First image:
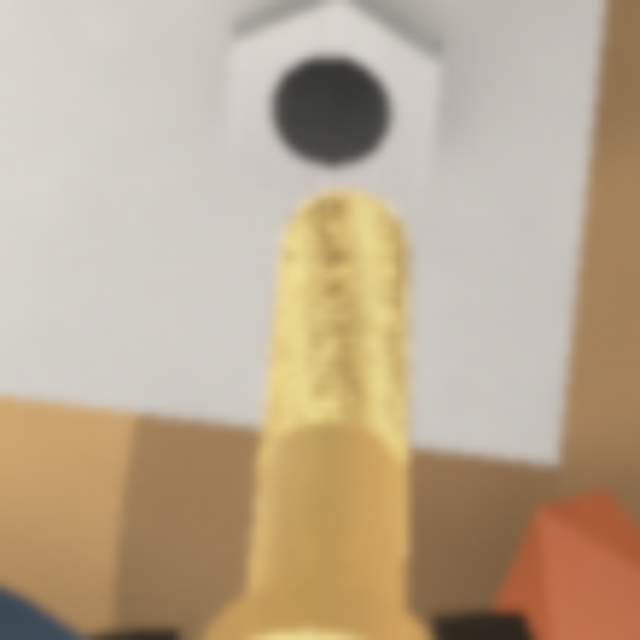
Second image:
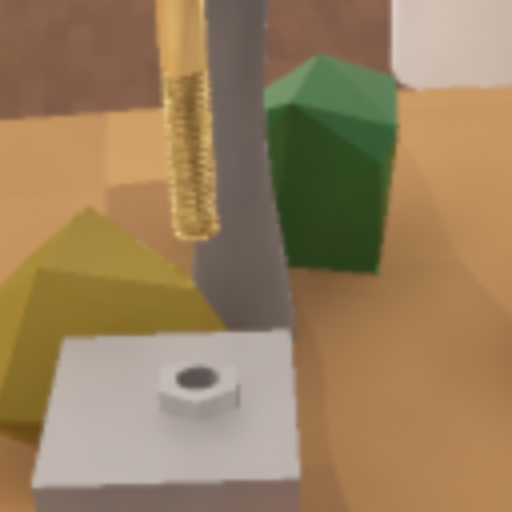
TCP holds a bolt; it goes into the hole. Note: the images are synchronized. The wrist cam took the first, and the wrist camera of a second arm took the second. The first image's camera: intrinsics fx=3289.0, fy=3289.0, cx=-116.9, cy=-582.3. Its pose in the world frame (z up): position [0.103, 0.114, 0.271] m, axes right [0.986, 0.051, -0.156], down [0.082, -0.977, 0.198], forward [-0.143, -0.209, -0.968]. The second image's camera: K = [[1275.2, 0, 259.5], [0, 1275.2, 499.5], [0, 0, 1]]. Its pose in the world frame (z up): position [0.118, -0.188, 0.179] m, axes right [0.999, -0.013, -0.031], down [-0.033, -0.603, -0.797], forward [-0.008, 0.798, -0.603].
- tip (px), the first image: (346, 245)
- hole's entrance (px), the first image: (331, 111)
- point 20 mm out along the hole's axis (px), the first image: (323, 235)
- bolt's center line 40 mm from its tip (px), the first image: (326, 594)
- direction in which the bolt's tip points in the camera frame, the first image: [0.16, -0.19, 0.97]
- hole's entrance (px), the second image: (197, 378)
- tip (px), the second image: (196, 231)
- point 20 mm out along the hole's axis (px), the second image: (190, 283)
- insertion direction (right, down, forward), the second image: [0.03, 0.80, 0.60]
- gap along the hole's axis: 28.3 mm
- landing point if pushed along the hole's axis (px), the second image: (205, 368)
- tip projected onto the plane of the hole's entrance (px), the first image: (354, 66)

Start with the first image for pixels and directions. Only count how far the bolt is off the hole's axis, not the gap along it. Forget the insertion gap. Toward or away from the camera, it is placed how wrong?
Too much toward the camera

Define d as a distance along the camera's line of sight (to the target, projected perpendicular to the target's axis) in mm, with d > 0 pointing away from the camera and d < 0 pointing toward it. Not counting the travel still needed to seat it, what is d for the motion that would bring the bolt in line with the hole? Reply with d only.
3.4

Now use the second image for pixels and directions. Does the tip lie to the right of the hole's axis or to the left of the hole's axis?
right

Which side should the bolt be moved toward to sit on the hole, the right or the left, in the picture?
left

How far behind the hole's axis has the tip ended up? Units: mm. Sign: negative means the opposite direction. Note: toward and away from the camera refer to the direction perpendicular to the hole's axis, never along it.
3.4
